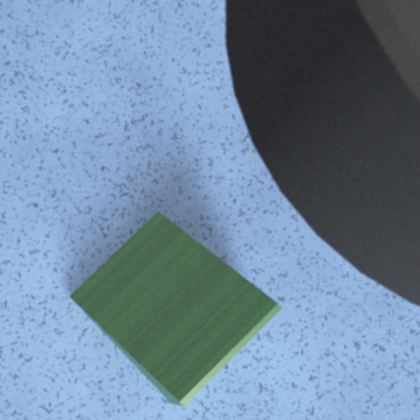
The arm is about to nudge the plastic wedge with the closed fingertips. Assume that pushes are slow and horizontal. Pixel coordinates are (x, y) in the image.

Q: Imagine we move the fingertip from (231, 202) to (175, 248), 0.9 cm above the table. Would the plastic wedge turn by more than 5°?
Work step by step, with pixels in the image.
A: In the image, it goes mostly left.
The center of mass is at (182, 318).
The push's line passes above the center of mass.
Pushing left, above the center of mass, turns it counterclockwise.
Answer: Yes.
